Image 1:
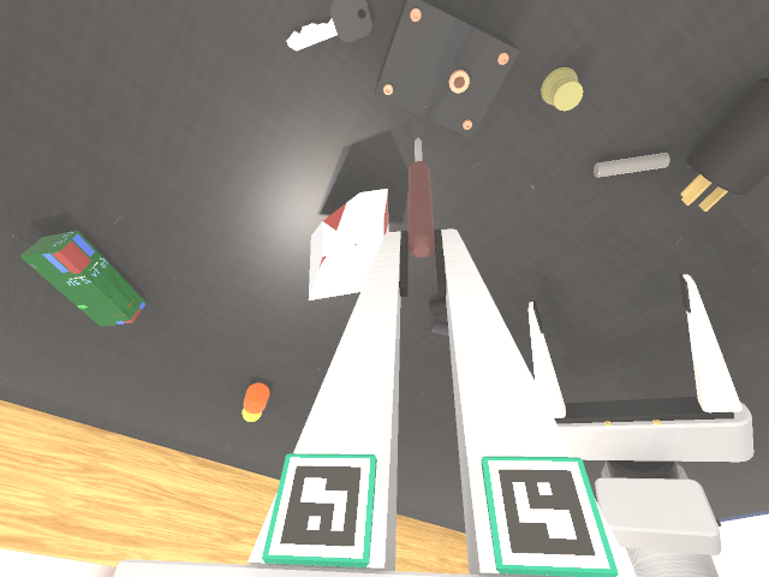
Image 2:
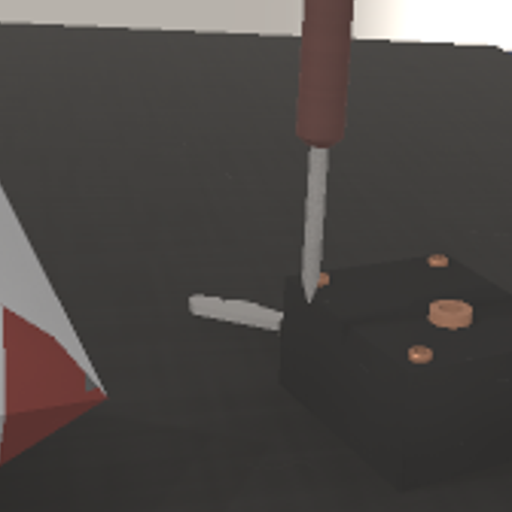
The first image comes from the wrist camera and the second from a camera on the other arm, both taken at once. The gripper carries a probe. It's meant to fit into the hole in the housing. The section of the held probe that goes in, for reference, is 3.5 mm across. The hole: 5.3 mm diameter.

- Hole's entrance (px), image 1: (459, 82)
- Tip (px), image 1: (417, 138)
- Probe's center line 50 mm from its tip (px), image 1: (419, 186)
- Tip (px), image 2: (309, 302)
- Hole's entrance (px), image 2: (451, 308)
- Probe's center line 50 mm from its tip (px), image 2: (324, 68)
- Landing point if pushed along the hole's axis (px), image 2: (308, 317)
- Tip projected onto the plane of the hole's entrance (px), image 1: (417, 135)
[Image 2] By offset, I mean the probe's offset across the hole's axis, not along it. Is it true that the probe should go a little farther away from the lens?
Yes
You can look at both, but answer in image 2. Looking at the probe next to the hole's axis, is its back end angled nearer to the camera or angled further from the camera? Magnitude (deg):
0 deg
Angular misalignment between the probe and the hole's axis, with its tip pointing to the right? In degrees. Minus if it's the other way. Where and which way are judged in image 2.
0
